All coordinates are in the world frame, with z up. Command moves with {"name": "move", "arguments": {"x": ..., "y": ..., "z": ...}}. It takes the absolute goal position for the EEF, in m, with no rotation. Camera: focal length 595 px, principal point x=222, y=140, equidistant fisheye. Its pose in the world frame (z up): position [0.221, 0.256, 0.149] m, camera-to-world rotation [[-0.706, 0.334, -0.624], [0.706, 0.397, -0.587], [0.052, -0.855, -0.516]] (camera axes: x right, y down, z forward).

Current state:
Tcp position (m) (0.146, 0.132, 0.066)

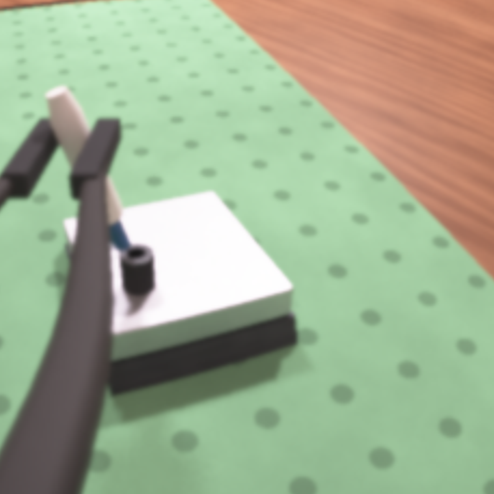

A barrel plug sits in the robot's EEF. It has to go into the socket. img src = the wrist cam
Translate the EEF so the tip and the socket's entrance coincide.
{"name": "move", "arguments": {"x": 0.142, "y": 0.133, "z": 0.063}}

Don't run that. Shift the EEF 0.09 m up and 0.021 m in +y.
{"name": "move", "arguments": {"x": 0.146, "y": 0.153, "z": 0.156}}
